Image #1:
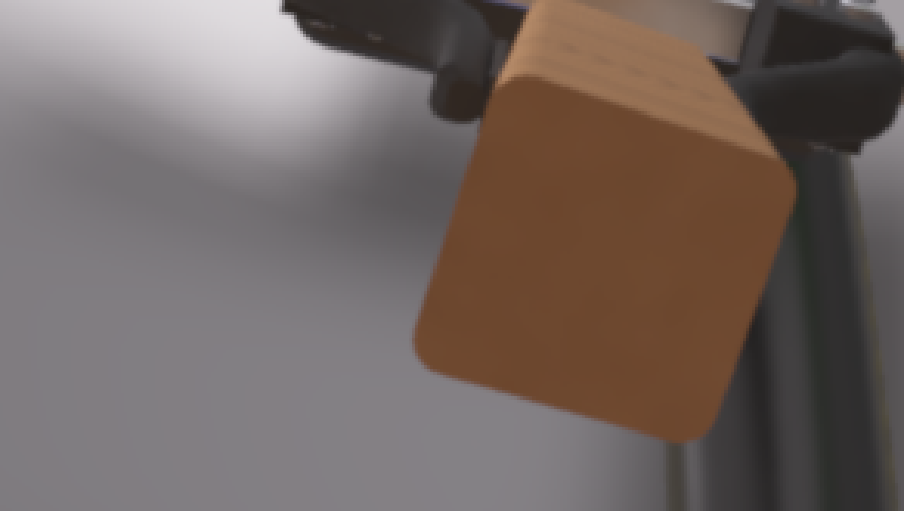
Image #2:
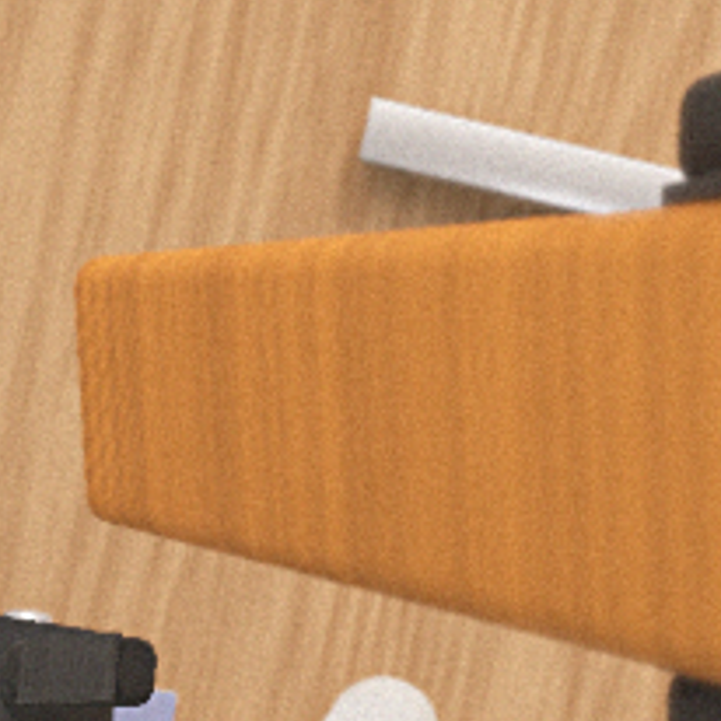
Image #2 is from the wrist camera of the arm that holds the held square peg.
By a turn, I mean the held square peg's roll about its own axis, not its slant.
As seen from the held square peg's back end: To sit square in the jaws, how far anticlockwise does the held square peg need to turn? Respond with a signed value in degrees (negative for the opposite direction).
-5.0
